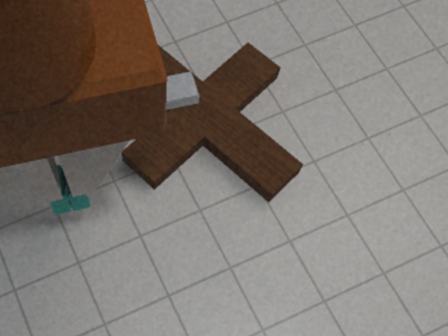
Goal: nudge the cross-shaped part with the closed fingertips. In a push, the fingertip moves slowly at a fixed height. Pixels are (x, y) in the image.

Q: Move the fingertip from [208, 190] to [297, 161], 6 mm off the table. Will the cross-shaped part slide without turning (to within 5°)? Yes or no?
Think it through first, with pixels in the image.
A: In the image, it goes mostly right.
The center of mass is at [202, 113].
The push's line passes below the center of mass.
Pushing right, below the center of mass, turns it counterclockwise.
Answer: No
